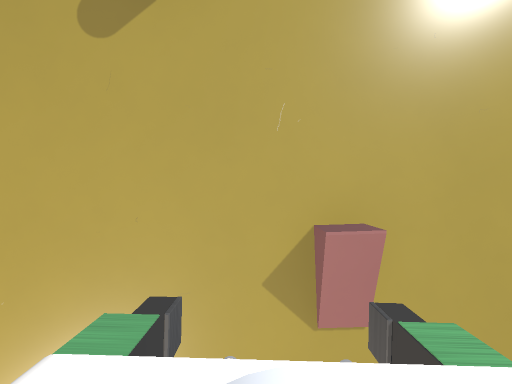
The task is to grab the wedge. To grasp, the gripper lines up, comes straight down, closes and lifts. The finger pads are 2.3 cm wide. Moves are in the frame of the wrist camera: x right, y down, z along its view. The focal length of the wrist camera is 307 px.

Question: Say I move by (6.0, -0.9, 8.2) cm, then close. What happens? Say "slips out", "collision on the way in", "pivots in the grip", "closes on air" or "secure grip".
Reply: secure grip

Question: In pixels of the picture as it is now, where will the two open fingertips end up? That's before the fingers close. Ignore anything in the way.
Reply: (285, 264) and (407, 267)

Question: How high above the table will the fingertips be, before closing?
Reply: 0.5 cm

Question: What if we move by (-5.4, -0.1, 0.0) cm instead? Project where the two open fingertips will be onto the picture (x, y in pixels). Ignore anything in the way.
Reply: (75, 316) and (260, 321)

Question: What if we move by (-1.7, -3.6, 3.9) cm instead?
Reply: (170, 236) and (318, 240)

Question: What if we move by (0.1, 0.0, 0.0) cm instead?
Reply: (183, 319) and (370, 324)
